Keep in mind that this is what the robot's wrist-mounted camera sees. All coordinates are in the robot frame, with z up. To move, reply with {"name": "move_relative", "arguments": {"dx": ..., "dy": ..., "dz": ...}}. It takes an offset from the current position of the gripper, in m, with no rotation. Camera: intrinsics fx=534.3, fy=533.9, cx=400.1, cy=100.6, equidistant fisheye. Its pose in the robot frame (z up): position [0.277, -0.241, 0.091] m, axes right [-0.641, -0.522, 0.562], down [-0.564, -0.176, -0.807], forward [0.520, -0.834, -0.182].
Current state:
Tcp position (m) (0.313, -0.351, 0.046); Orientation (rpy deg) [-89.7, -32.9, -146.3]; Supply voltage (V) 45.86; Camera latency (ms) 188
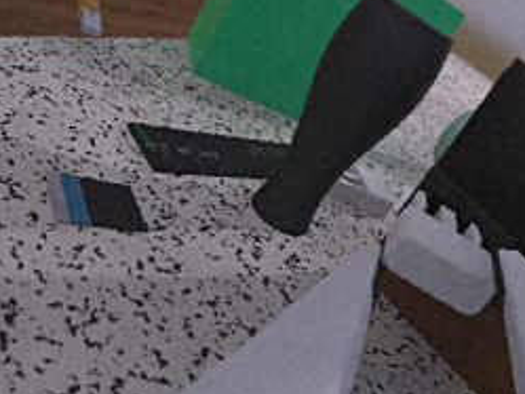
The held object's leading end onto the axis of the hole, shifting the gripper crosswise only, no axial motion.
{"name": "move_relative", "arguments": {"dx": -0.002, "dy": 0.000, "dz": -0.002}}

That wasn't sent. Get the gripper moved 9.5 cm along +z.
{"name": "move_relative", "arguments": {"dx": 0.000, "dy": 0.000, "dz": 0.095}}
